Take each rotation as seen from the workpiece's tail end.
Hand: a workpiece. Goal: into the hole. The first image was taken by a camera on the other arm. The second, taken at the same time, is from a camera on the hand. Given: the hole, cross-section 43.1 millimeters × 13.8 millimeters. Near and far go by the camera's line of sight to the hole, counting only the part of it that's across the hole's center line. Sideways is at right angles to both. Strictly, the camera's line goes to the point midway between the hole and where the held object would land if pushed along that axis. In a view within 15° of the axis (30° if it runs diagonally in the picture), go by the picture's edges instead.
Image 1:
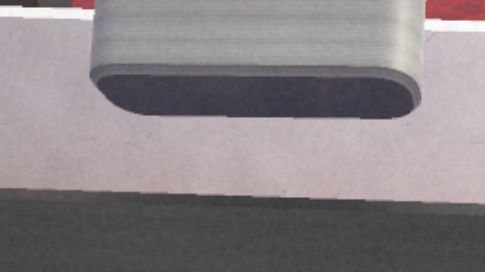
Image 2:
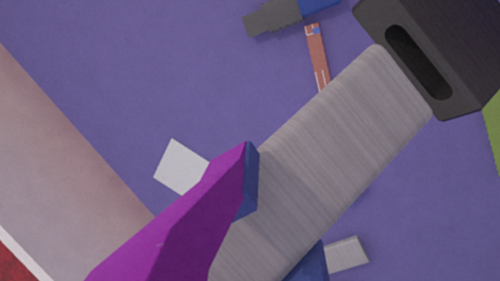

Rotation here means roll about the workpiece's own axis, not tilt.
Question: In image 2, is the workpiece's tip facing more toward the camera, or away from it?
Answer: away
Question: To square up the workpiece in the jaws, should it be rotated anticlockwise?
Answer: no
